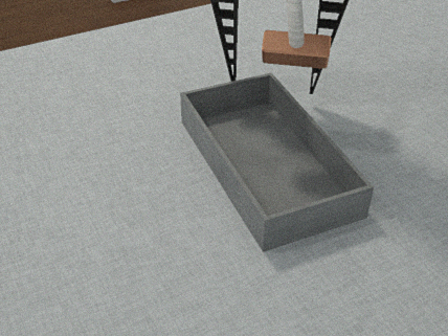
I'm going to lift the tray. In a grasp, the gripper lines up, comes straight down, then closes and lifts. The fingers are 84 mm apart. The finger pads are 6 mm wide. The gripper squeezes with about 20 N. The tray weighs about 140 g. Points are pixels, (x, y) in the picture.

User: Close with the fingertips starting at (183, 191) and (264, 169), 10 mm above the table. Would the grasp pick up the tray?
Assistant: Yes.
